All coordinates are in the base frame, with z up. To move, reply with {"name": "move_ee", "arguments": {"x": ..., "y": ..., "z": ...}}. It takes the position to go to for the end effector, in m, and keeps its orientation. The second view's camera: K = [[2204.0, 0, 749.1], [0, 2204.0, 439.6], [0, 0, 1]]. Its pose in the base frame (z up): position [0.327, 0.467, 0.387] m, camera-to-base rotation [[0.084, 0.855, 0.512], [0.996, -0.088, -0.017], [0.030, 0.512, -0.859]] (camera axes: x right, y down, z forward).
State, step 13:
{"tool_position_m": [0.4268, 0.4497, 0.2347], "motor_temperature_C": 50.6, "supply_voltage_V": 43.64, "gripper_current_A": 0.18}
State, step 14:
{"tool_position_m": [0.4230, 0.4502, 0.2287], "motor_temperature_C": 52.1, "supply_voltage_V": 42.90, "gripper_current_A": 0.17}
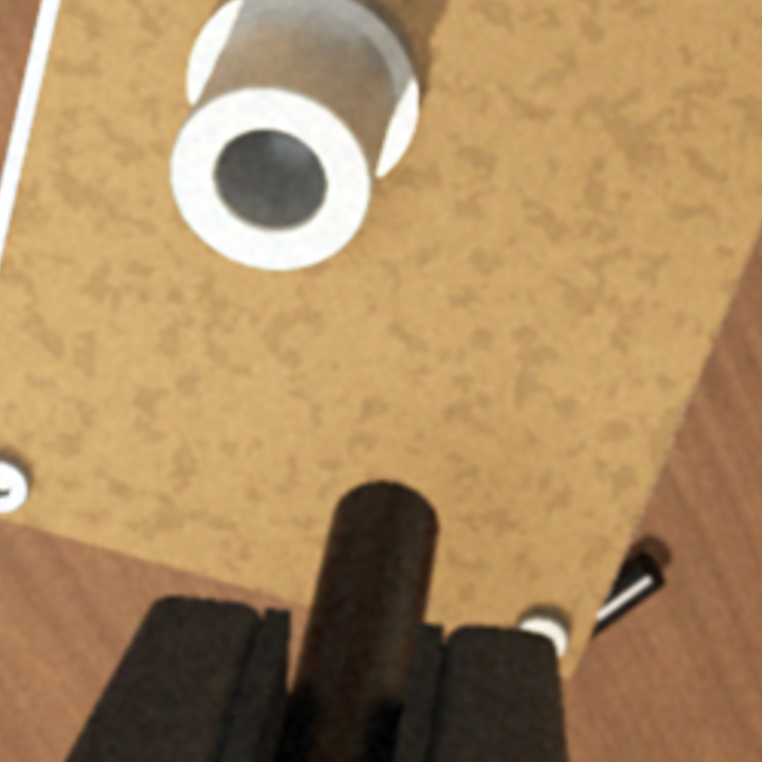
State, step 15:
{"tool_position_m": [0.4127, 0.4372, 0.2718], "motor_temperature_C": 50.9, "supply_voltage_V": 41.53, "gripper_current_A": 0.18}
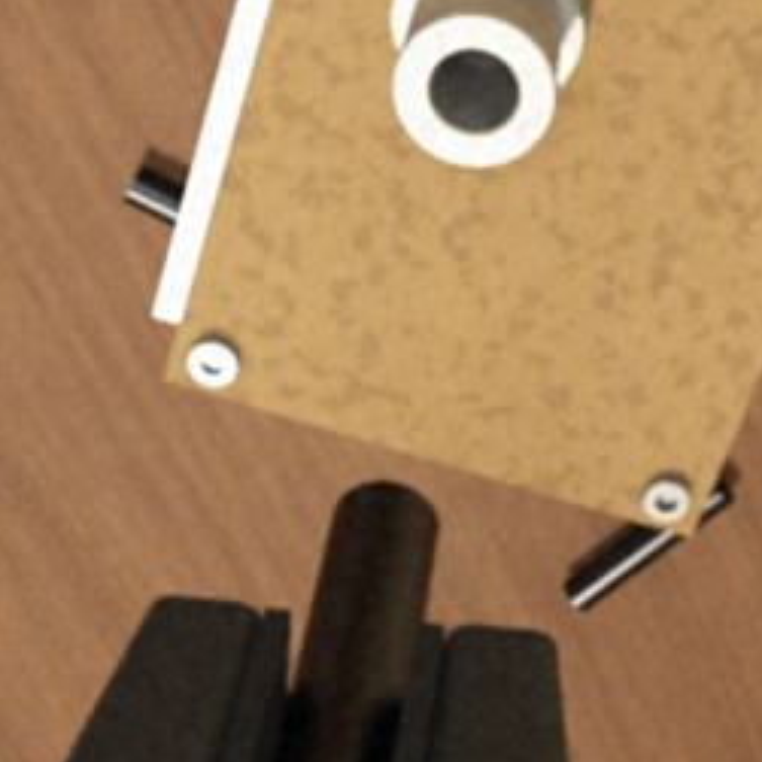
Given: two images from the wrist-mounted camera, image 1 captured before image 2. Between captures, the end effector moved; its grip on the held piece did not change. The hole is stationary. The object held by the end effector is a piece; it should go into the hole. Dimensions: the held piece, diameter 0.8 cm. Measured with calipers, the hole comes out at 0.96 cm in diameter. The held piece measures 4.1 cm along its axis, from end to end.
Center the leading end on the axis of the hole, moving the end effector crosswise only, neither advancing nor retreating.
{"name": "move_ee", "arguments": {"x": 0.4125, "y": 0.4373, "z": 0.2718}}

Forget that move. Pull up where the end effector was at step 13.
[0.4268, 0.4497, 0.2347]

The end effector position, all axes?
[0.4127, 0.4372, 0.2718]
